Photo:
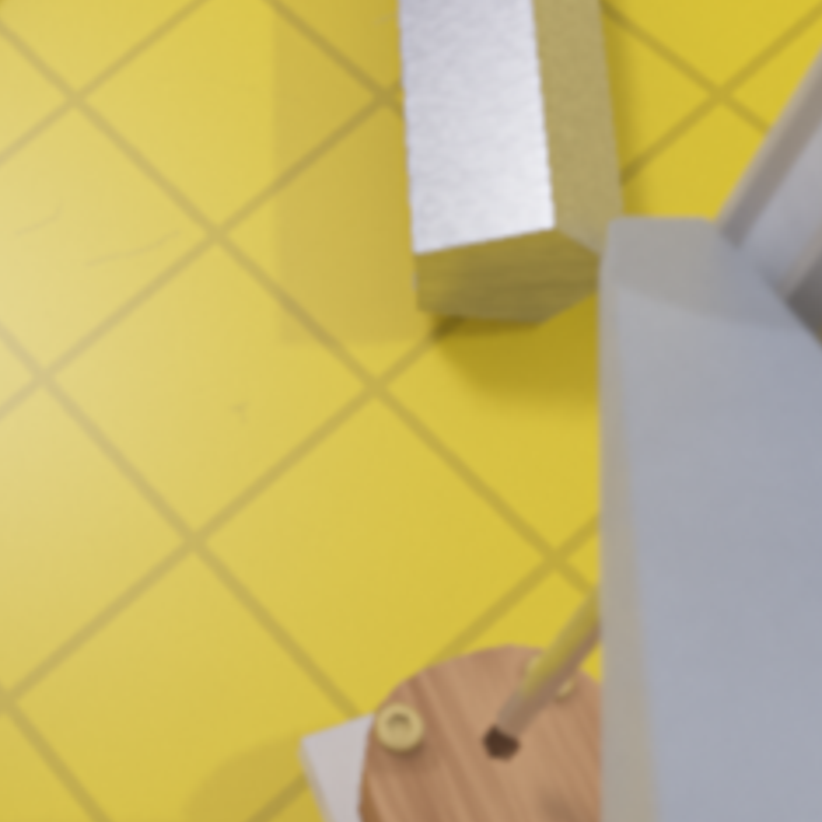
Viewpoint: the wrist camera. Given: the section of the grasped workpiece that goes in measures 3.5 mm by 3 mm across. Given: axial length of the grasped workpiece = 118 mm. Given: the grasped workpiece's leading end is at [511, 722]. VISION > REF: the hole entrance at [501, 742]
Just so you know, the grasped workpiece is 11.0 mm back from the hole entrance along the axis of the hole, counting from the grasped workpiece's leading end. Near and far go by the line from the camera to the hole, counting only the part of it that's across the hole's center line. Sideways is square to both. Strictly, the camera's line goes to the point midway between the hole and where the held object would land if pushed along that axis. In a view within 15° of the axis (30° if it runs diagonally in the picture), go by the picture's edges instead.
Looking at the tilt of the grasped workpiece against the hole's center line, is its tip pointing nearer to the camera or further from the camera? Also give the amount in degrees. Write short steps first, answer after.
Tip at [511, 722]
20 mm back along its center line: [562, 658]
If it were straight, that would be at [533, 665]
The difference has a component of 17.6 px further from the camera
At about 10.01 px/mm, that's 17.6 / 10.01 = 1.8 mm
Its rear end leans asin(1.8 / 20) = 5° that way, so its tip points nearer to the camera
Final answer: nearer, 5 deg

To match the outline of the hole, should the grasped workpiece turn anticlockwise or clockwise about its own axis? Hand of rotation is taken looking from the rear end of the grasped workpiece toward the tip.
anticlockwise

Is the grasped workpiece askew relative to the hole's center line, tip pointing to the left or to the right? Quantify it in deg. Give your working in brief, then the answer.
Tip at [511, 722]
20 mm back along its center line: [562, 658]
If it were straight, that would be at [533, 665]
The difference has a component of 24.6 px to the right
At about 11.19 px/mm, that's 24.6 / 11.19 = 2.2 mm
Its rear end leans asin(2.2 / 20) = 6° that way, so its tip points to the left
Final answer: left, 6 deg
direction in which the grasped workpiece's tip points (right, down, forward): [0.00, 0.52, 0.85]
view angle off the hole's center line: 16 deg
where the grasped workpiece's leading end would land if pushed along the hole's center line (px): [501, 750]
